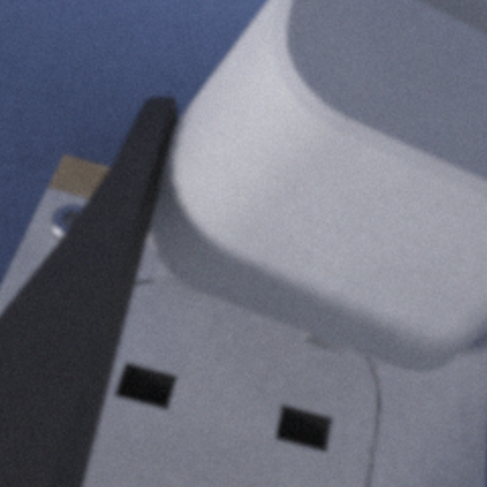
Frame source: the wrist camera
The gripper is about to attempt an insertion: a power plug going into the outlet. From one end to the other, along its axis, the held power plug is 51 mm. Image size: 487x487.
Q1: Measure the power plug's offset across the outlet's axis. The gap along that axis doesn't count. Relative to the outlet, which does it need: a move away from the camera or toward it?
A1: toward
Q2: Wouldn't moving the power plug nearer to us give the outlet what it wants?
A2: Yes
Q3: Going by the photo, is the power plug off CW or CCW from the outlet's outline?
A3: It's off 4° CCW.
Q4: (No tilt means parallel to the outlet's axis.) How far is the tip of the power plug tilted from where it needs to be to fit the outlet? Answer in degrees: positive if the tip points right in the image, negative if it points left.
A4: -14°
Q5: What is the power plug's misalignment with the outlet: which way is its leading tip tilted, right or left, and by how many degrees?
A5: Left, 14 degrees
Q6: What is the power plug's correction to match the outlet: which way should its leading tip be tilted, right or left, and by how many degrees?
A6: Right, 14 degrees
